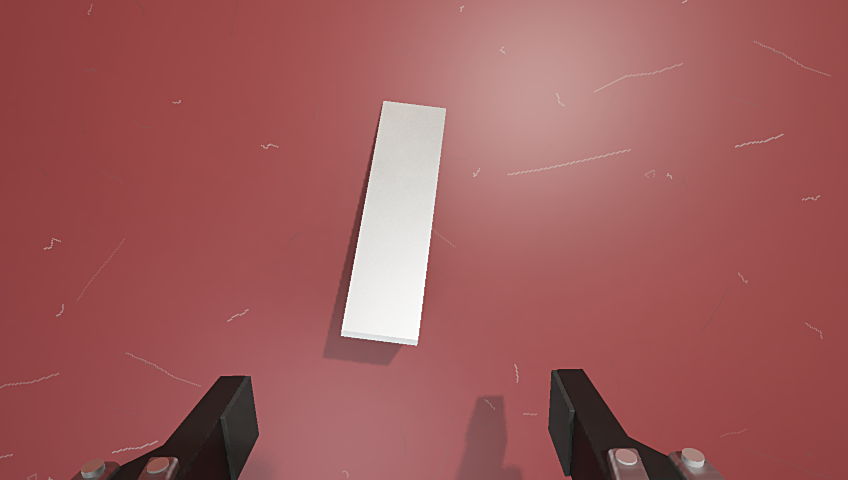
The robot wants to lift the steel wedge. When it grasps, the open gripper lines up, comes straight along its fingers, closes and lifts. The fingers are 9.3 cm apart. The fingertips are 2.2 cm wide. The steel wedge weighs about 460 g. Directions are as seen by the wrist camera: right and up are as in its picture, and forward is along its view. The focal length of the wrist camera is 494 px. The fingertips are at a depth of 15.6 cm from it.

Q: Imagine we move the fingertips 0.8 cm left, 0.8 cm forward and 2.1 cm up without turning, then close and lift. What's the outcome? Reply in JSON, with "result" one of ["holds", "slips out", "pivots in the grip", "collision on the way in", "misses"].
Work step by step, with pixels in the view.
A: Open fingertips: (240, 333) and (519, 327)
Their height above the table: 5.2 cm
Way in: clear.
Between the pads: nothing. They close 0.7 cm short of it.
Answer: {"result": "misses"}
